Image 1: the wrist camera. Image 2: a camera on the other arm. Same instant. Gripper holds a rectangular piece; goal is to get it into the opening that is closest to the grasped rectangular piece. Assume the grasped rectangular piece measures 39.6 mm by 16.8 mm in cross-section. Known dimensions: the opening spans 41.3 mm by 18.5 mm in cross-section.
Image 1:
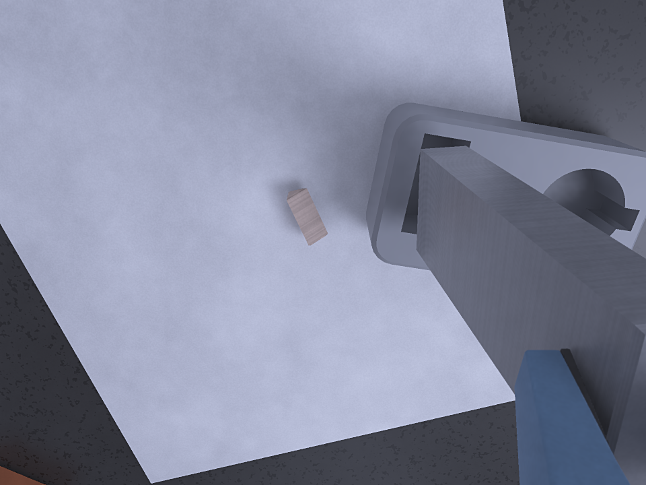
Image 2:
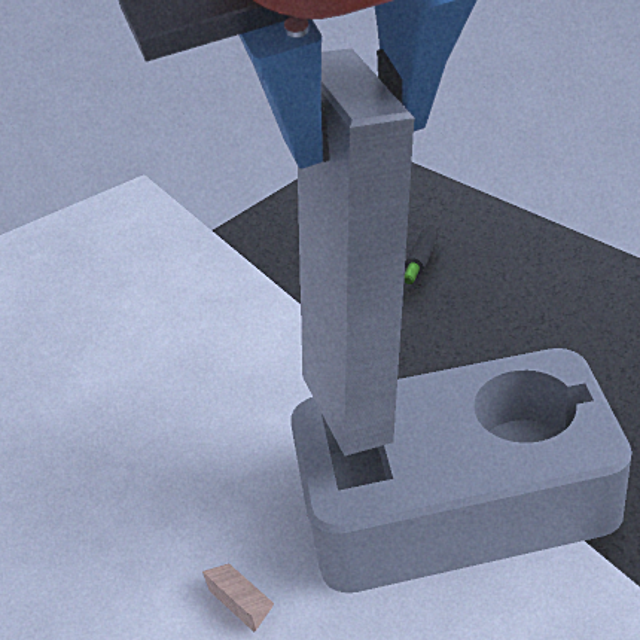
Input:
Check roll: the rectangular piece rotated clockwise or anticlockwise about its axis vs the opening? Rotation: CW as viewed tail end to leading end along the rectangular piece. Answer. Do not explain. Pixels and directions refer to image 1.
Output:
Anticlockwise
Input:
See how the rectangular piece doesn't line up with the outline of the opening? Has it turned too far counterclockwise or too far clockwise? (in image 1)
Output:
counterclockwise
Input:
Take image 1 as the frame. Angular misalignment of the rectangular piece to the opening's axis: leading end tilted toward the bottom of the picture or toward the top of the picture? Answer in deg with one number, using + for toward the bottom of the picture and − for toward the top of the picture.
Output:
-1
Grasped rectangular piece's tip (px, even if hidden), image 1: x=439, y=198
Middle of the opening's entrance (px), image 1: x=434, y=188
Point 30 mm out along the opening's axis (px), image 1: x=451, y=212
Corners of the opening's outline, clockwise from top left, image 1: x=424, y=133, x=471, y=141, x=444, y=238, x=400, y=231
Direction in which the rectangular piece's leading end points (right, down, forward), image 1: [-0.12, -0.40, 0.91]
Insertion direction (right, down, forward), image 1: [0.01, -0.38, 0.92]
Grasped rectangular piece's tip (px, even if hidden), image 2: x=346, y=411
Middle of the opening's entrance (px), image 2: x=354, y=440
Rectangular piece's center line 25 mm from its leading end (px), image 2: x=347, y=354
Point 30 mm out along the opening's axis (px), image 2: x=344, y=376
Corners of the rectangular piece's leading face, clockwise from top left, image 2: x=307, y=381, x=346, y=371, x=388, y=443, x=346, y=455
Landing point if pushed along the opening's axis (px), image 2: x=351, y=441
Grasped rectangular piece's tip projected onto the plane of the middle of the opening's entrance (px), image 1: x=431, y=187
